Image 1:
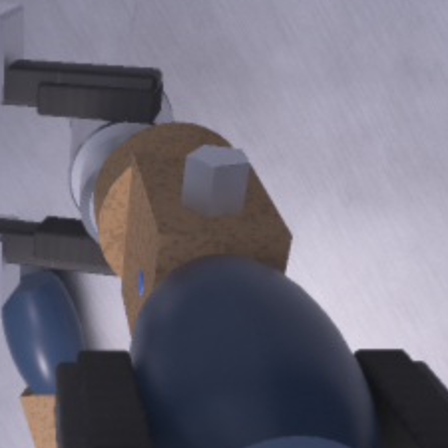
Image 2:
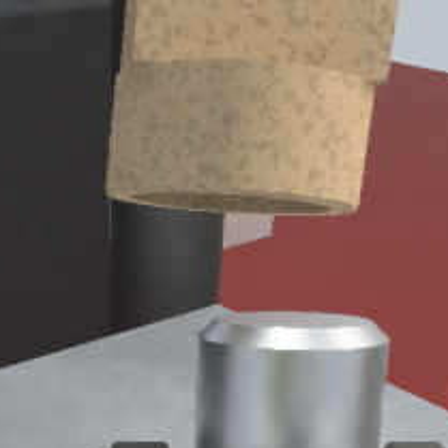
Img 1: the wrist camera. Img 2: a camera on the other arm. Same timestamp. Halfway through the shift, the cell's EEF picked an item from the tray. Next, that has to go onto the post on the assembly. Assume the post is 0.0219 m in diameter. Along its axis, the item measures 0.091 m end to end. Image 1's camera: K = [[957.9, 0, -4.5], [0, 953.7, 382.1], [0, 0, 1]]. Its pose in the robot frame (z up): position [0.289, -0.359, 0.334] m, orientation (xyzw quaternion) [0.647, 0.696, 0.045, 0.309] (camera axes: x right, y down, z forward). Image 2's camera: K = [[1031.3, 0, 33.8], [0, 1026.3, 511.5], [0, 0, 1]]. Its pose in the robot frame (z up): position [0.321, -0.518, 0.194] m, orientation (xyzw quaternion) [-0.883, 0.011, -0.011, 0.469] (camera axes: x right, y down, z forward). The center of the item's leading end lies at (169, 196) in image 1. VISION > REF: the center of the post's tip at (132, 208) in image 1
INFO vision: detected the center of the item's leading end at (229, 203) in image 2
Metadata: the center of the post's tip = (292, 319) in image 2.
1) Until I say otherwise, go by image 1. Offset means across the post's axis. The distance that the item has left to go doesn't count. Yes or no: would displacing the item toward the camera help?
No
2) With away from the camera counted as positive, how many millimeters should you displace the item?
5.4 mm
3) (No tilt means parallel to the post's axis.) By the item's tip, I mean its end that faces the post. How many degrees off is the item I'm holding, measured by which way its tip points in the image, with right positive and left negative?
-3.0°
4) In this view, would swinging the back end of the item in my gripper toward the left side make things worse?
No
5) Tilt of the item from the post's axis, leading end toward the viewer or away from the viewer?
toward
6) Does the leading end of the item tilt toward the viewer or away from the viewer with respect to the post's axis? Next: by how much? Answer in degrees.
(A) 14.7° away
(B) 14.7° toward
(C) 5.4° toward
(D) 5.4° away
C
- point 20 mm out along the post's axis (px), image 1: (137, 242)
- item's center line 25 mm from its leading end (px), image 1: (190, 253)
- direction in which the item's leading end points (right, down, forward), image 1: [0.01, -0.56, 0.83]
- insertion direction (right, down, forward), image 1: [0.08, -0.49, 0.87]
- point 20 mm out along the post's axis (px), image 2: (305, 138)
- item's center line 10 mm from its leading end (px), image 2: (239, 115)
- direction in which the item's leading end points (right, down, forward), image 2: [-0.08, 0.97, 0.22]
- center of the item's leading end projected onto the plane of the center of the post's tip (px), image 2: (223, 314)
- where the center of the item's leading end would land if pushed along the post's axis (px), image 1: (164, 175)
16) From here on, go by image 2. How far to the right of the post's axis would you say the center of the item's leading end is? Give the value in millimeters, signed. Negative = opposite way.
-8.2
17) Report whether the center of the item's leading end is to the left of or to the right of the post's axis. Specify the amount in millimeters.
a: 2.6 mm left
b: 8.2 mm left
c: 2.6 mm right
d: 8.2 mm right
b
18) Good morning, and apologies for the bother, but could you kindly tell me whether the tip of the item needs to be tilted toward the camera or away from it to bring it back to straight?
Away
